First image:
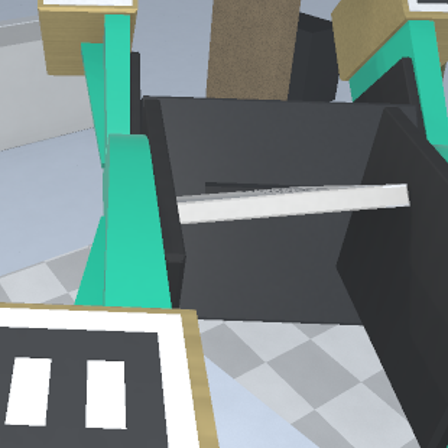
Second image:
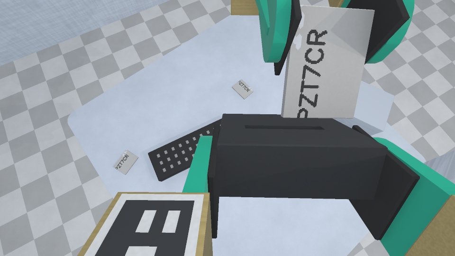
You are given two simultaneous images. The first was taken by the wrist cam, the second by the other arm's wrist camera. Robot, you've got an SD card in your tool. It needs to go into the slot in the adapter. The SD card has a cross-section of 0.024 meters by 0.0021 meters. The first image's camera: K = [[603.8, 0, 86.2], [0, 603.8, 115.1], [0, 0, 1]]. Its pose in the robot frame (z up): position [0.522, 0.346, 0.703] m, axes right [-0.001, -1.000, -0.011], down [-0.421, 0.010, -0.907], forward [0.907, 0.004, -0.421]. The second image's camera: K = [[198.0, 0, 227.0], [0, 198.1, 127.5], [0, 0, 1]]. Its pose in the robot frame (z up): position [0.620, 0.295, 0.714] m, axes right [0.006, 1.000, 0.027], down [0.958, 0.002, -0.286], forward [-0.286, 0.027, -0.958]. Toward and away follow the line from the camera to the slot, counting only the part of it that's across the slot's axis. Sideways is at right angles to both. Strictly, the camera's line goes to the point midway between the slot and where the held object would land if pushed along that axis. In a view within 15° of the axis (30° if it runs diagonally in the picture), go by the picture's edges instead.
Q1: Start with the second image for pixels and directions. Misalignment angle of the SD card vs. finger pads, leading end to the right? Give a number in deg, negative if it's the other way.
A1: -1
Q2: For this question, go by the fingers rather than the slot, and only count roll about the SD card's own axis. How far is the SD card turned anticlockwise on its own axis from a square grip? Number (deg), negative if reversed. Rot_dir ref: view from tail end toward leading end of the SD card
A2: 7
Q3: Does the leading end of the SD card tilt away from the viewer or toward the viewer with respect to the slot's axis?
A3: toward
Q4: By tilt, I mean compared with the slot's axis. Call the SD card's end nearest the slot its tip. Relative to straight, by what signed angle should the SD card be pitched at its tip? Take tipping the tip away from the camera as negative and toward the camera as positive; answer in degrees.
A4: -2°
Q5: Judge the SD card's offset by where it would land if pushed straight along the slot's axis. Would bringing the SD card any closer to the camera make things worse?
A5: No
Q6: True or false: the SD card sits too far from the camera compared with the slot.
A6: True
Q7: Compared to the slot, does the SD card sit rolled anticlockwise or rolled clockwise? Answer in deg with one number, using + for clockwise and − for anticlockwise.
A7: -7
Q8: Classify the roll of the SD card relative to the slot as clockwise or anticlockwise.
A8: anticlockwise
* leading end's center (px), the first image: (221, 200)
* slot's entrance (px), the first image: (287, 196)
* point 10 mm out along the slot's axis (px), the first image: (310, 194)
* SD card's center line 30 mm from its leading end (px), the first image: (279, 204)
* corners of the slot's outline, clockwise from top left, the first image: (204, 182), (369, 187), (370, 211), (204, 205)
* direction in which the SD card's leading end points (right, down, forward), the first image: [0.03, 0.12, 0.99]
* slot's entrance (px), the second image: (283, 127)
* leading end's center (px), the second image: (317, 117)
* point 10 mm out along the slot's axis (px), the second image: (286, 97)
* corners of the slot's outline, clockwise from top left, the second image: (244, 125), (320, 126), (325, 129), (245, 128)
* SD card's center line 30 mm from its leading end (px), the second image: (332, 16)
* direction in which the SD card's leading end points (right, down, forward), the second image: [-0.03, 0.96, 0.27]
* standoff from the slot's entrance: 3.2 mm
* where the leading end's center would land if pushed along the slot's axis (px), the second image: (315, 127)
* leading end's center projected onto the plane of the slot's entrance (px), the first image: (216, 200)
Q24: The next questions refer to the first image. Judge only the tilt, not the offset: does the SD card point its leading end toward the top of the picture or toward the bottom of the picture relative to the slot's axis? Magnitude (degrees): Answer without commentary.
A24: up, 2°
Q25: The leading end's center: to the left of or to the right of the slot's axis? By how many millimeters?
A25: left, 10.9 mm
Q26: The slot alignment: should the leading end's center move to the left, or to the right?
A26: right
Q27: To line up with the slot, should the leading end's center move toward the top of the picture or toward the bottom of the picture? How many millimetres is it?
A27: up, 0.6 mm
